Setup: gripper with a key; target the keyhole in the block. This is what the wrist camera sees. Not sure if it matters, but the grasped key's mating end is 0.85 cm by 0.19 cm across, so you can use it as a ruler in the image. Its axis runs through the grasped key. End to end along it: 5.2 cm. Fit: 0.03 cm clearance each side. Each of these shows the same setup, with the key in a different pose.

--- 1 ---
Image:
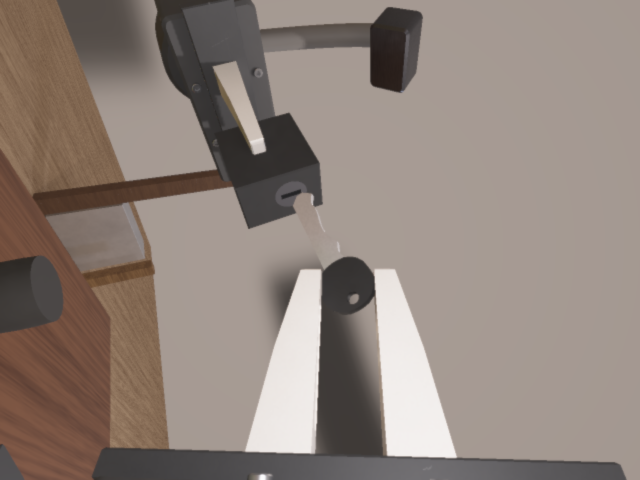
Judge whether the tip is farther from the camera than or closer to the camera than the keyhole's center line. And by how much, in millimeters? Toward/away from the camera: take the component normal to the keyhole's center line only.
12.3 mm closer
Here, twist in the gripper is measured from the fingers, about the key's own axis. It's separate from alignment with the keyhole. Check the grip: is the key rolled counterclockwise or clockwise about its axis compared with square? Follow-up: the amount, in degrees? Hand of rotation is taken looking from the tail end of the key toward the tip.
22° counterclockwise
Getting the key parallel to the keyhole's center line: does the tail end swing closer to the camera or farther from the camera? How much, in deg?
1° closer
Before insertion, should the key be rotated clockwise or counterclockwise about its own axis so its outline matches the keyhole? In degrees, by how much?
23° clockwise
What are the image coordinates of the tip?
(300,195)
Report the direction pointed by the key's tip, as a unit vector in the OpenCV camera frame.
[-0.38, -0.75, 0.55]

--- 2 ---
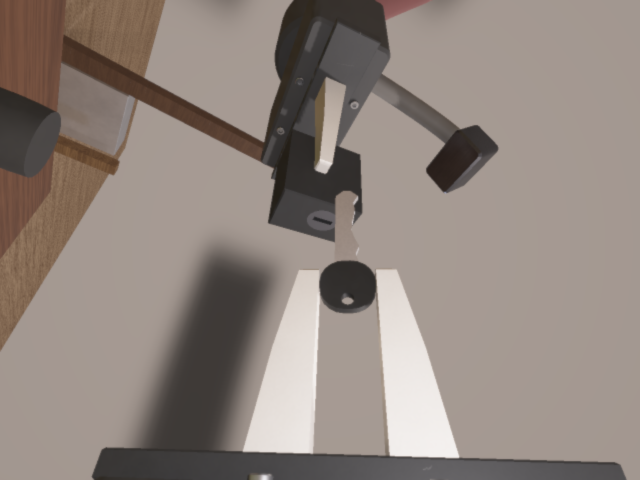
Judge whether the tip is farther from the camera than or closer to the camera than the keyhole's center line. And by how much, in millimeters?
25.2 mm closer
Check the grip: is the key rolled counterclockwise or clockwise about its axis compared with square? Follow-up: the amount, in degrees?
0°
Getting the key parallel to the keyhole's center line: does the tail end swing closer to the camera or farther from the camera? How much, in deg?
3° farther
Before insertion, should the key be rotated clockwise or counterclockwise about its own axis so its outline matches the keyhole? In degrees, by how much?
27° clockwise
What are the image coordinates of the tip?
(346,192)
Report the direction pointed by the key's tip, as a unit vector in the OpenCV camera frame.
[0.03, -0.79, 0.62]
